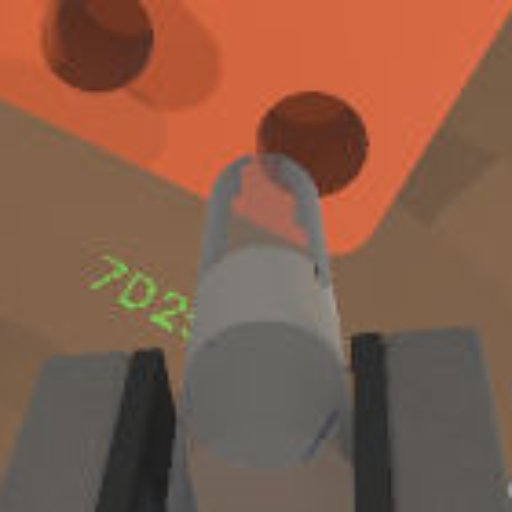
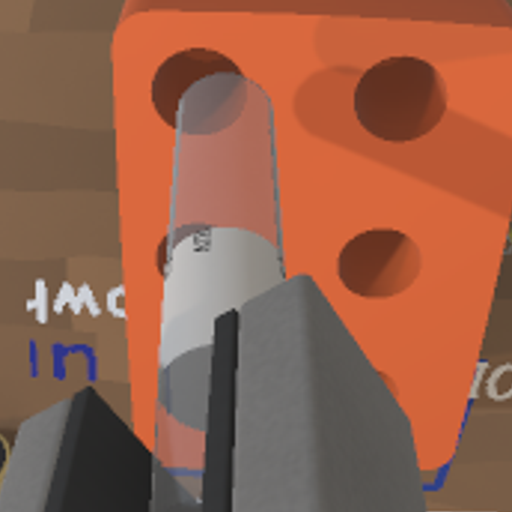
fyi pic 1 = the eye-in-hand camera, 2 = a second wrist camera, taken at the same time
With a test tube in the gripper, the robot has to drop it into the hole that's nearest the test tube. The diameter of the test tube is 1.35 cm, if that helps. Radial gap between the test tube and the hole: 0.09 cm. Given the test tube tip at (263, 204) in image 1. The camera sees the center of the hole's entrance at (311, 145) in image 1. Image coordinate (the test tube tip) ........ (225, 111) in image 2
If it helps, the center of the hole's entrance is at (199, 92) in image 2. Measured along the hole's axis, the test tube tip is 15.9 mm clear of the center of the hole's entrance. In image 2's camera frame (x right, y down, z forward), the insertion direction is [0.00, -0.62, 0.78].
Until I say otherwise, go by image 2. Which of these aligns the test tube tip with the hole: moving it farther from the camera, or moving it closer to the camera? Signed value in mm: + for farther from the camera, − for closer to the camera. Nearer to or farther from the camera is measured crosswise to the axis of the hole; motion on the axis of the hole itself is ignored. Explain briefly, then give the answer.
Image 2: tip at (225, 111), hole at (199, 92)
Image 1: tip at (263, 204), hole at (311, 145)
Let g be the gap along the axis, d the offset away from image 2's camera, and s the offset to the right in image 2
s ≈ 4.2 mm
In image 2 it looks 2.2 mm out along the axis: 0.42 g + 0.91 d - 0.03 s = 2.2
In image 1 it looks 7.0 mm out along the axis: 0.34 g - 0.78 d - 0.52 s = 7.0
Solving: g = 16.0 mm, d = -4.8 mm
Answer: +4.8
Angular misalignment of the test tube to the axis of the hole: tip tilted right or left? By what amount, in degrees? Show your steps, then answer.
Tip at (225, 111)
30 mm back along its center line: (225, 247)
If it were straight, that would be at (220, 226)
The difference has a component of 6.7 px right
At about 8.67 px/mm, that's 6.7 / 8.67 = 0.8 mm
Its tail end leans asin(0.8 / 30) = 2° that way, so its tip points left
Answer: 2 degrees left
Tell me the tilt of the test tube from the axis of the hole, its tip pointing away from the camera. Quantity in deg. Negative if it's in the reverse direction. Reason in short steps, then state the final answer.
Tip at (225, 111)
30 mm back along its center line: (225, 247)
If it were straight, that would be at (220, 226)
The difference has a component of 21.4 px farther from the camera
At about 7.26 px/mm, that's 21.4 / 7.26 = 2.9 mm
Its tail end leans asin(2.9 / 30) = 6° that way, so its tip points closer to the camera
Answer: -6
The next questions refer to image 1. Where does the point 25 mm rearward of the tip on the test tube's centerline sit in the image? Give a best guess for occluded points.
(264, 277)
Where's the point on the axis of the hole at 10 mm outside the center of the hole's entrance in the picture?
(312, 172)
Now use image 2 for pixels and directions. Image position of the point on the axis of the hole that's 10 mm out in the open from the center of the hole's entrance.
(196, 120)
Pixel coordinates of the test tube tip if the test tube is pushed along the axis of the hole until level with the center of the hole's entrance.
(227, 67)
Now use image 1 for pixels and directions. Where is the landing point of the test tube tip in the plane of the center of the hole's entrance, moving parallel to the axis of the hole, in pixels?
(267, 158)
